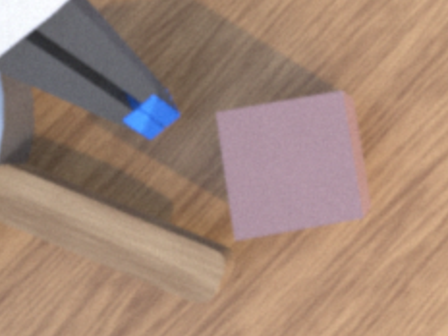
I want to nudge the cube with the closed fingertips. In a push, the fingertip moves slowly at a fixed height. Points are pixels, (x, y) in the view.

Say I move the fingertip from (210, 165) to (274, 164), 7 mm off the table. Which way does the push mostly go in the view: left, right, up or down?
right

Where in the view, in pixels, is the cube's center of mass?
(299, 163)

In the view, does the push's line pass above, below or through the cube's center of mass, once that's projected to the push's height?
Through it

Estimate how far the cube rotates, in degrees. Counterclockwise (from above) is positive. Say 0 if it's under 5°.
0
